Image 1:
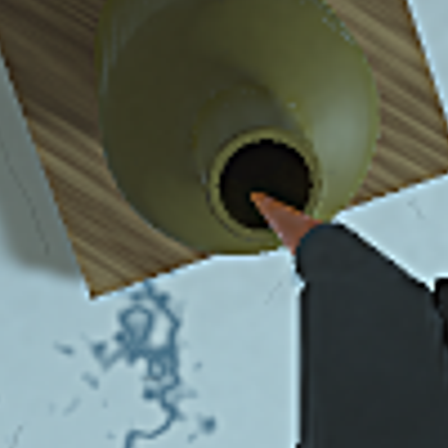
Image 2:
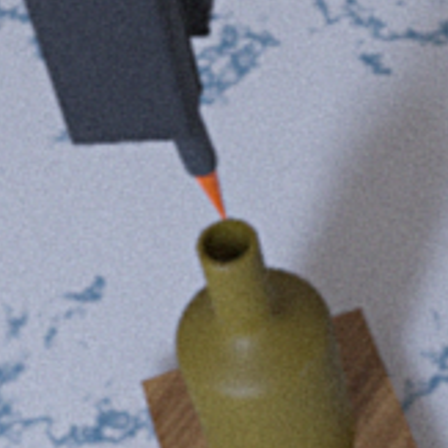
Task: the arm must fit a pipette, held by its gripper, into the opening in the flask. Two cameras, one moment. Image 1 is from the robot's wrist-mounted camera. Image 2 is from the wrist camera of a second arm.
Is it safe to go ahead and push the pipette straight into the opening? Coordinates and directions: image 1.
Not yet. Swing the pipette's back end 11° left, pivoting on its tip. Then push it straight in.
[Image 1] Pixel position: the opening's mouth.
(265, 185)
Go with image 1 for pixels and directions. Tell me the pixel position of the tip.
(256, 196)
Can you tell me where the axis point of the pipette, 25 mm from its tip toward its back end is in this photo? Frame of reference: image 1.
(332, 259)
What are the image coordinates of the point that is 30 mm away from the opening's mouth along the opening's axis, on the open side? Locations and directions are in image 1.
(295, 262)
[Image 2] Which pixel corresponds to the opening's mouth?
(226, 242)
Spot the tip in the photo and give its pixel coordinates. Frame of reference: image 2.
(224, 216)
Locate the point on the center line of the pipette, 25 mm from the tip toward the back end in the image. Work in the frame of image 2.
(199, 158)
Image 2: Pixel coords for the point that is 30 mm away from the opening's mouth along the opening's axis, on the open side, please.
(199, 148)
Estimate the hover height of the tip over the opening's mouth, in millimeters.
7 mm
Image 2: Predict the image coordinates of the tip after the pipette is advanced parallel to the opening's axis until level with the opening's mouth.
(229, 235)
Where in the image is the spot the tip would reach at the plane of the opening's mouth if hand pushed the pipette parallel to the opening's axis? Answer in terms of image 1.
(250, 182)
